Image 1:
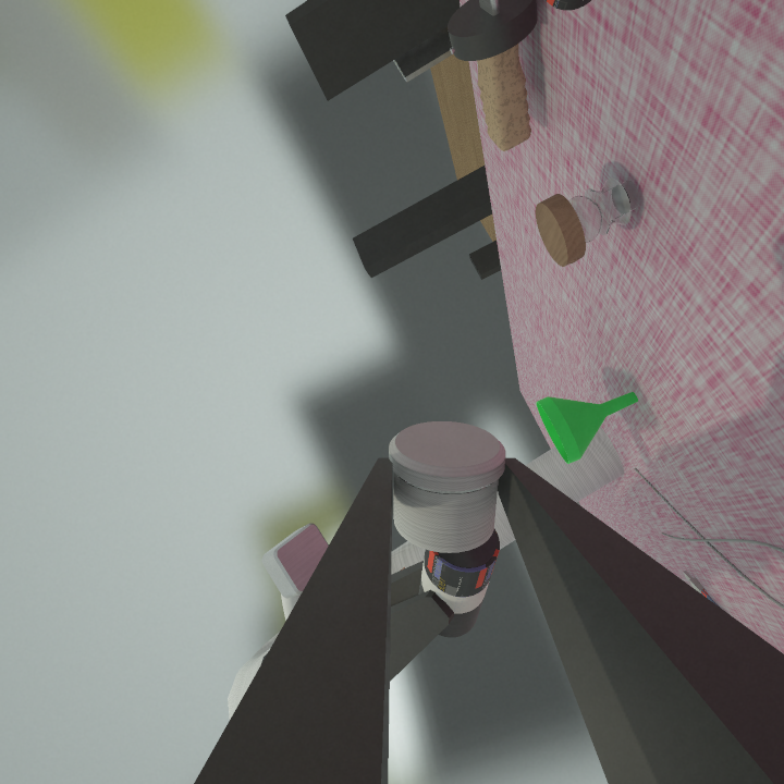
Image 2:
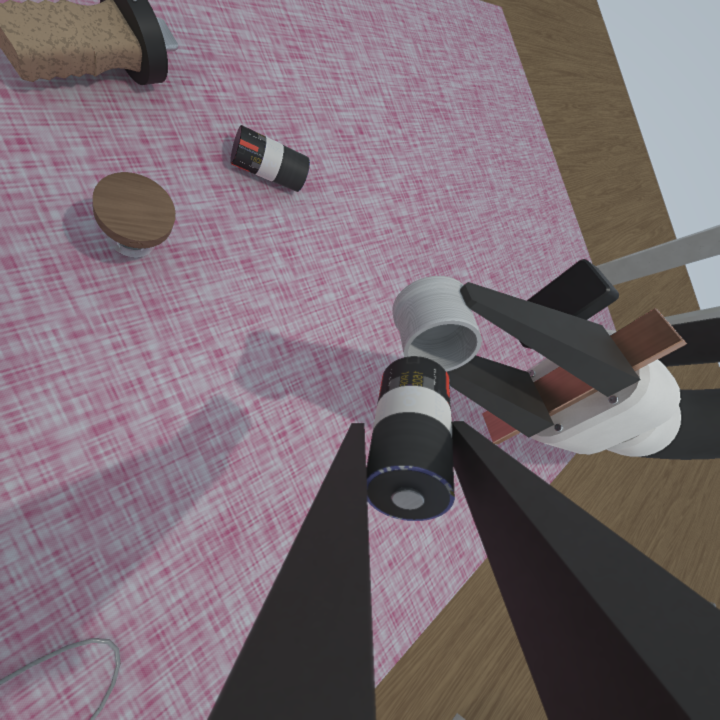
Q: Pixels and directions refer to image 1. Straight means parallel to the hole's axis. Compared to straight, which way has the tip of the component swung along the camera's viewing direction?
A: Toward the camera
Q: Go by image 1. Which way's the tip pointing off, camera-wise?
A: Toward the camera.
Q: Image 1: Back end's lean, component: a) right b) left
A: b
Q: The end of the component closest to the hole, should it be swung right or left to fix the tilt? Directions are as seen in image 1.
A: It should be swung left.
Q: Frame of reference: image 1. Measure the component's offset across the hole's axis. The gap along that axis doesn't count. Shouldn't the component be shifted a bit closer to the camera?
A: Yes
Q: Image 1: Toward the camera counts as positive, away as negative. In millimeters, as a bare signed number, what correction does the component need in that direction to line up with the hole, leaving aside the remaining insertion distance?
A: 12.1
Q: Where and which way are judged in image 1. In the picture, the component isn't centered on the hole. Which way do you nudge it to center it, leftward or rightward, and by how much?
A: Leftward, 7.1 mm
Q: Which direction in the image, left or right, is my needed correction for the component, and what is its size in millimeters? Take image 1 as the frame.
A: Left, 7.1 mm
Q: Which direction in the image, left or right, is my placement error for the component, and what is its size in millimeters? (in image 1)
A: Right, 7.1 mm
